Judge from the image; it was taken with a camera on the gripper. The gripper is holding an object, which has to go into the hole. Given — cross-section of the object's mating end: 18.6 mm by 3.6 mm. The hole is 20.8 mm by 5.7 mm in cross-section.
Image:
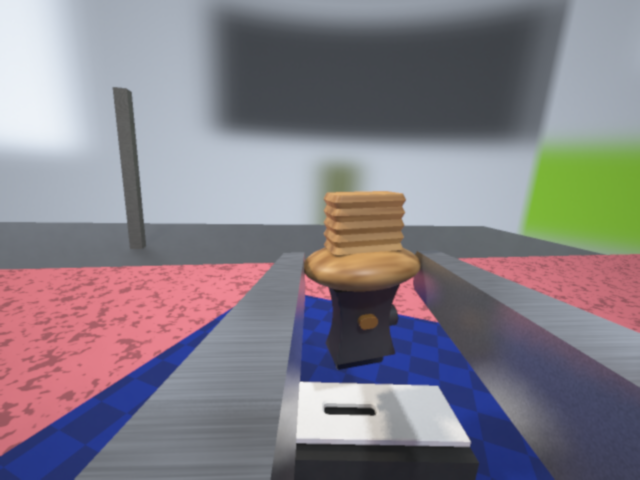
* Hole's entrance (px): (350, 407)
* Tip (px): (358, 363)
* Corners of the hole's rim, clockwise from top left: (323, 401), (374, 402), (377, 414), (324, 412)
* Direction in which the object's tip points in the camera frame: [0.01, 0.97, 0.25]
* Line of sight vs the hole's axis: 47°
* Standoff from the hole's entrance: 21.3 mm
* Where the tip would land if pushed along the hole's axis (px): (354, 410)
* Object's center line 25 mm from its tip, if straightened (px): (364, 300)
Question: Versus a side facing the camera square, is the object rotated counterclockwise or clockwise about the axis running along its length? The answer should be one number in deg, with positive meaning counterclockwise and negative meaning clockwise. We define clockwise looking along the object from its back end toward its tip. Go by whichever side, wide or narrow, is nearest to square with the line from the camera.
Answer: 23
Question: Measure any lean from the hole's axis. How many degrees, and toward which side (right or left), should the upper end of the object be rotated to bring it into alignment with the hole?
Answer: 3° to the right
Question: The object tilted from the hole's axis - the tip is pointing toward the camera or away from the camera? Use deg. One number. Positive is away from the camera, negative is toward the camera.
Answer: 1
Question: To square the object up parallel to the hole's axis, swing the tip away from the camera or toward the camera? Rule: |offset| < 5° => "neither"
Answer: neither
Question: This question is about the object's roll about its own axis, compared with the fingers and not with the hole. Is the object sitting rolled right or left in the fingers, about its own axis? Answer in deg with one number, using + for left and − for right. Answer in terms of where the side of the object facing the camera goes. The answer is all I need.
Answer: -13
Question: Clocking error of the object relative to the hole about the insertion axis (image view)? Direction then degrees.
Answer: CCW 13 deg
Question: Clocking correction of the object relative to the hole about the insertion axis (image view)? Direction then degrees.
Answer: CW 13 deg
